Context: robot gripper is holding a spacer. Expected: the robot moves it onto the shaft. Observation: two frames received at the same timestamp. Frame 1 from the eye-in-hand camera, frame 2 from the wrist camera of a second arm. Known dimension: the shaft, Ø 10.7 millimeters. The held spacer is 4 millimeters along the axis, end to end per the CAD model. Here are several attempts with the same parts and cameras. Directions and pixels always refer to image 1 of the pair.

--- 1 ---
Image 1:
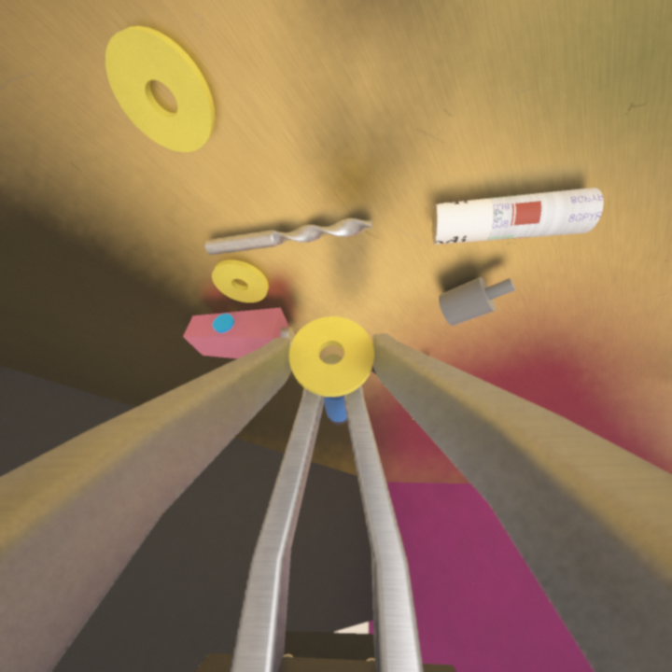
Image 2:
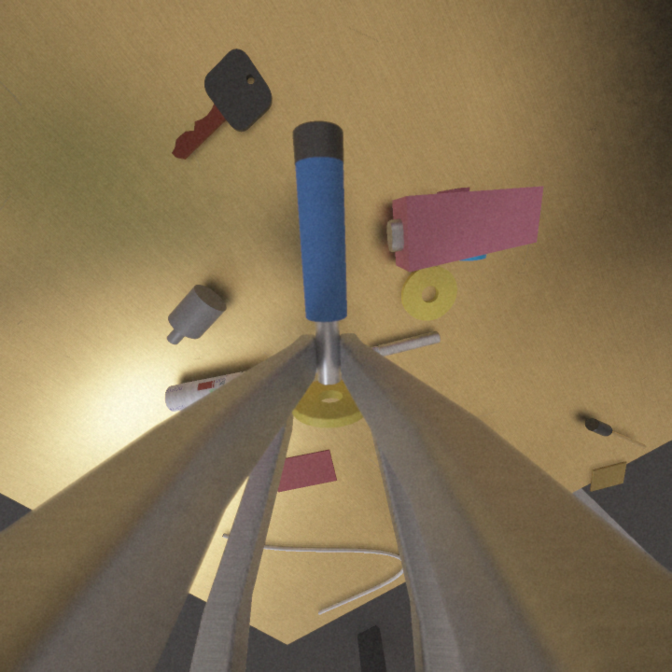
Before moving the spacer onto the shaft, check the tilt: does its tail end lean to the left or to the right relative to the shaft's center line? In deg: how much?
0°
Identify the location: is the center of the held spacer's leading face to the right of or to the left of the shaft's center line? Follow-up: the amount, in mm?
0.0 mm
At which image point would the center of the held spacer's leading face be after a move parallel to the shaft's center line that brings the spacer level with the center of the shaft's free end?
(332, 364)

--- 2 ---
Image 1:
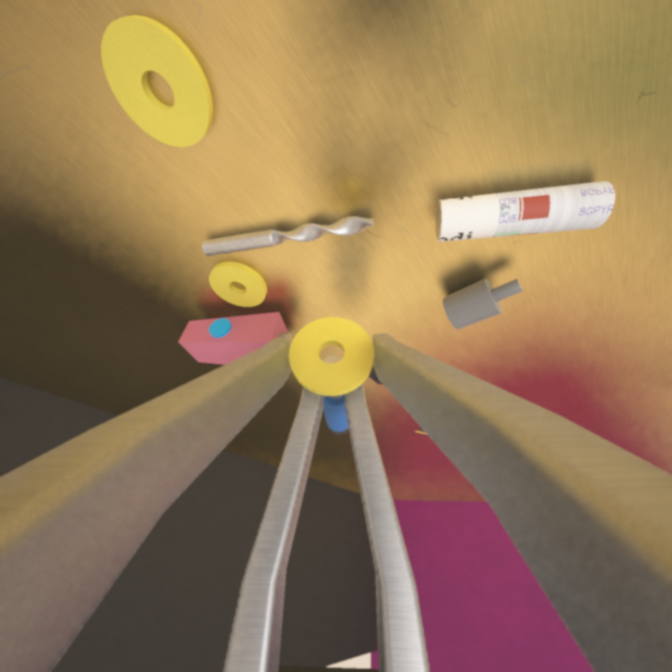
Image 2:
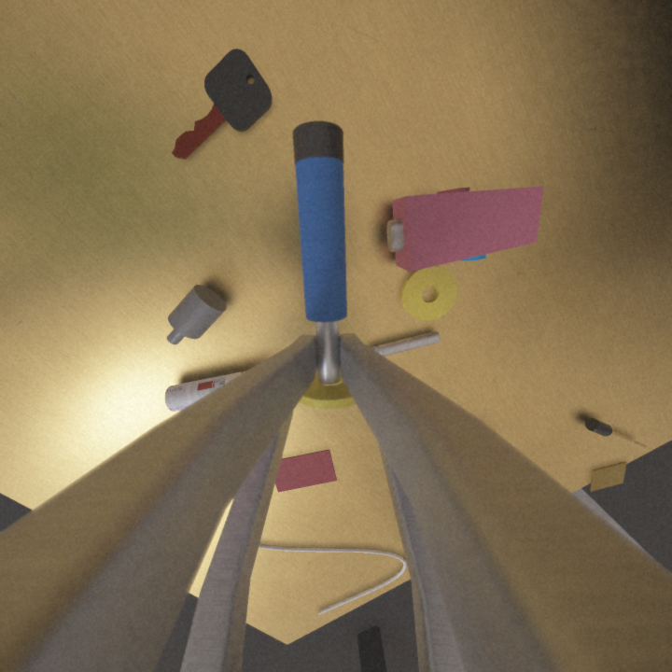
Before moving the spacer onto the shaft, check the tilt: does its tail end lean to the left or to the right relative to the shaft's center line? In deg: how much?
0°
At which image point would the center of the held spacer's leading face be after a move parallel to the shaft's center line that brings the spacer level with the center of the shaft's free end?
(332, 358)

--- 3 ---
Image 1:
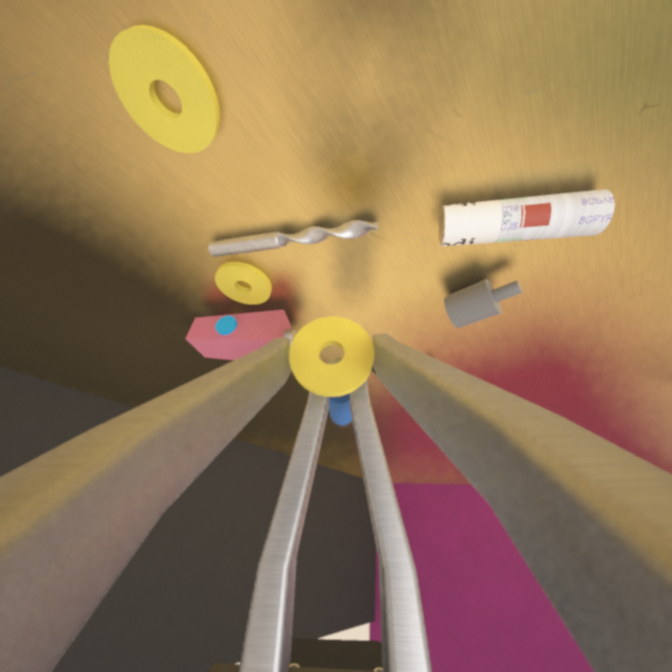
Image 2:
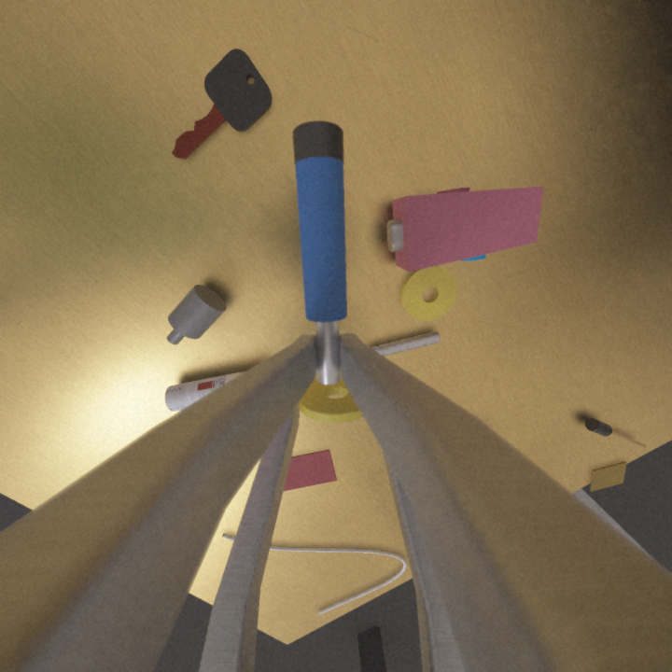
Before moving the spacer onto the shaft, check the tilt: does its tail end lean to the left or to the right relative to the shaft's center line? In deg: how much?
0°
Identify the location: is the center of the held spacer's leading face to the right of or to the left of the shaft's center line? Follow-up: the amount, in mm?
2.6 mm left
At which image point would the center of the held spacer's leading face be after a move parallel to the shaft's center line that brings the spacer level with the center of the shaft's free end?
(332, 363)

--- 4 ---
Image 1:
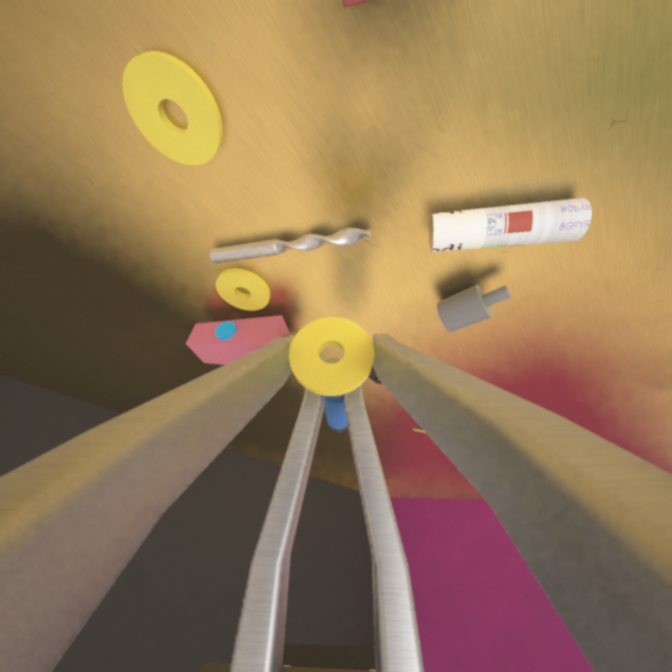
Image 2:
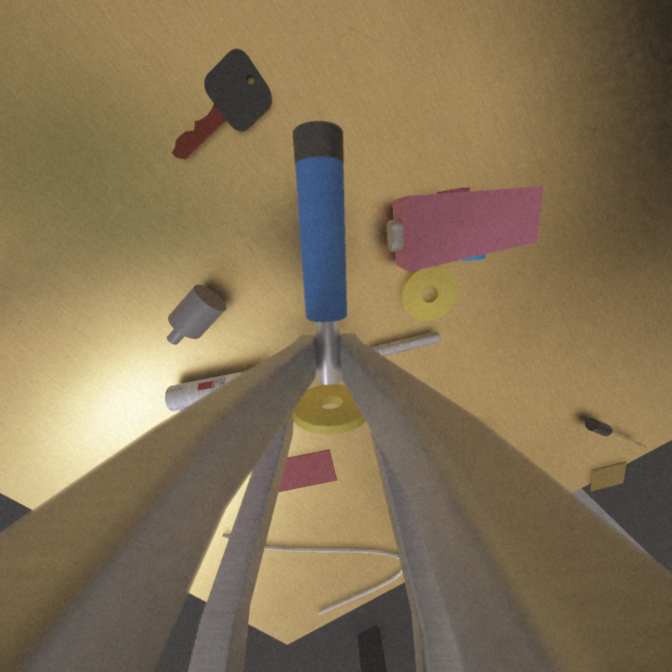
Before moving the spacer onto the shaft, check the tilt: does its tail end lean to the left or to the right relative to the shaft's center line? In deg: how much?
0°
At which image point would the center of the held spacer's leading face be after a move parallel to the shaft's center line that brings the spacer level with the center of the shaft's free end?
(333, 367)
